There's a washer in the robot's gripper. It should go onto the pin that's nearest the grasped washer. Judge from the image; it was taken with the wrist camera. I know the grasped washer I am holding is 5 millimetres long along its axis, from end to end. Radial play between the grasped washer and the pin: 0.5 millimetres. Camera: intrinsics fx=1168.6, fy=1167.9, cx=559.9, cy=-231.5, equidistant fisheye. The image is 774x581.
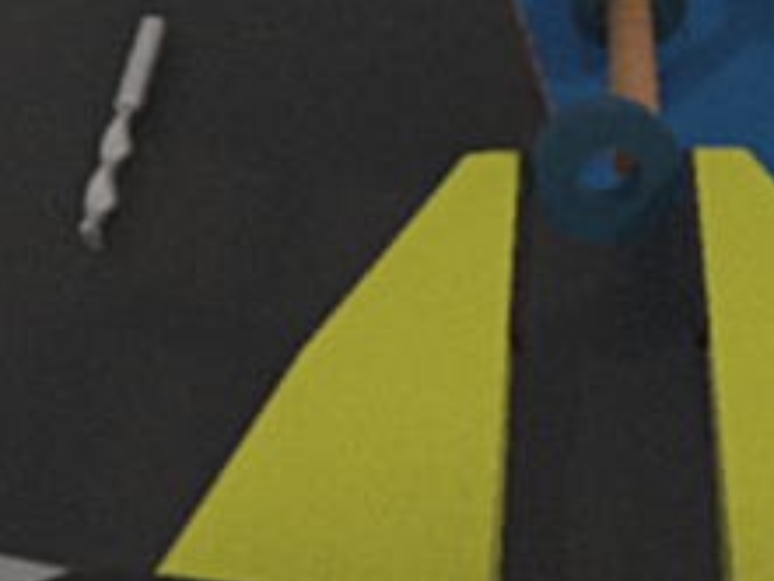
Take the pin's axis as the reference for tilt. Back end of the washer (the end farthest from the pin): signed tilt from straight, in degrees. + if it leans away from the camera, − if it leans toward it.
-20.2°
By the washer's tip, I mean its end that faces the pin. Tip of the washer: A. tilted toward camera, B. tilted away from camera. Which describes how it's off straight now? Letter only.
B
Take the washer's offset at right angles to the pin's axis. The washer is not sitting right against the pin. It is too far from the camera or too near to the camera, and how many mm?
Too near to the camera, by 5.5 mm.
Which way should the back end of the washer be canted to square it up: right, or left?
It should be canted left.
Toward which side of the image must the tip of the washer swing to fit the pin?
Right
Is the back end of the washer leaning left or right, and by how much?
Right, 10.5°
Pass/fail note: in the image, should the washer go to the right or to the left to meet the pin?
To the right
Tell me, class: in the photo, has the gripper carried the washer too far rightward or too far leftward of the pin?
It has carried it too far leftward.
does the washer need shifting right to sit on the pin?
yes
